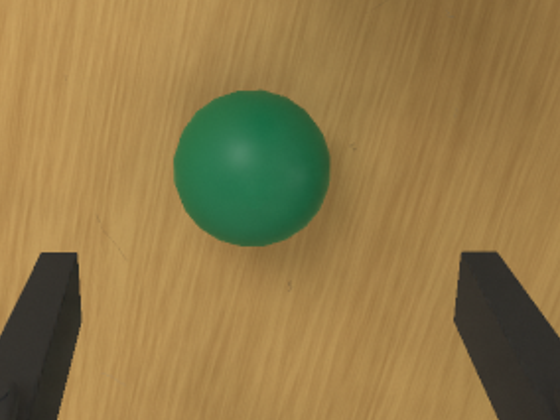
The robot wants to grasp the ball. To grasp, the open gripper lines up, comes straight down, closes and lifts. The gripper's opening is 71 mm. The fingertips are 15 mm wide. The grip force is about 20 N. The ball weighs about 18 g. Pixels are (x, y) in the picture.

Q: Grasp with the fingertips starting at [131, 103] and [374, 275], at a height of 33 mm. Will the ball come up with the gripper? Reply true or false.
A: false
